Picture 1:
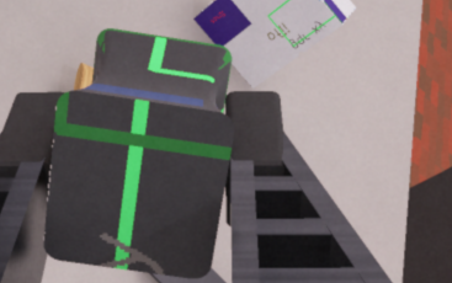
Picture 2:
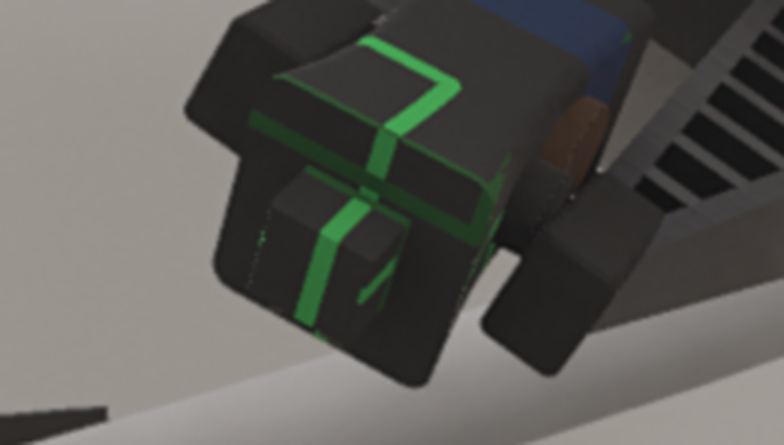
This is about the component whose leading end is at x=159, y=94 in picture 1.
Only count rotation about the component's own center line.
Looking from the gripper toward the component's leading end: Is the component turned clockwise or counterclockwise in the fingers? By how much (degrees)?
Clockwise, 9°
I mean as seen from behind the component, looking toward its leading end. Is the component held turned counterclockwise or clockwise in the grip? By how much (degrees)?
Clockwise, 9°
